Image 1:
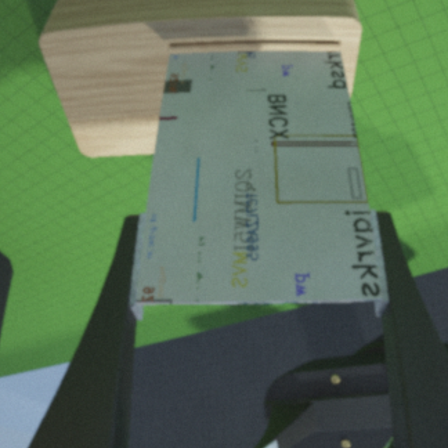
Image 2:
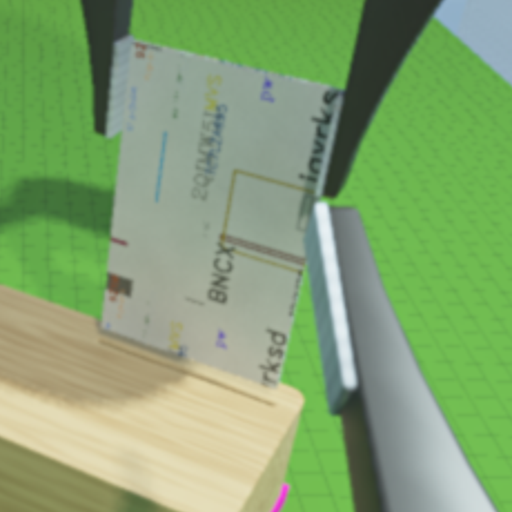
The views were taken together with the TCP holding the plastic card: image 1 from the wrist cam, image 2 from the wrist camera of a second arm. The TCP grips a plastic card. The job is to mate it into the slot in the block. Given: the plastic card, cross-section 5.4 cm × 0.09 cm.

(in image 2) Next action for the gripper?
It's lined up and straight, so push it straight in.
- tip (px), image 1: [255, 51]
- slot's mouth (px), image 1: [254, 43]
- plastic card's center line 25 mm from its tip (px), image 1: [256, 104]
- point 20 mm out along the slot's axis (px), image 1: [254, 82]
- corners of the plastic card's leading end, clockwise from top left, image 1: [173, 53], [336, 50], [336, 53], [174, 55]
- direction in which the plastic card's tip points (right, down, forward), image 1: [-0.01, -0.87, 0.49]
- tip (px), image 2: [186, 357]
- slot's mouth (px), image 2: [183, 370]
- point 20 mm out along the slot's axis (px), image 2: [192, 312]
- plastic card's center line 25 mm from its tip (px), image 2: [198, 282]
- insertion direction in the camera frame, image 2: [-0.07, 0.84, 0.54]
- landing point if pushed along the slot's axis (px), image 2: [184, 370]
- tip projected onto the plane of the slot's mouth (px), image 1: [255, 43]
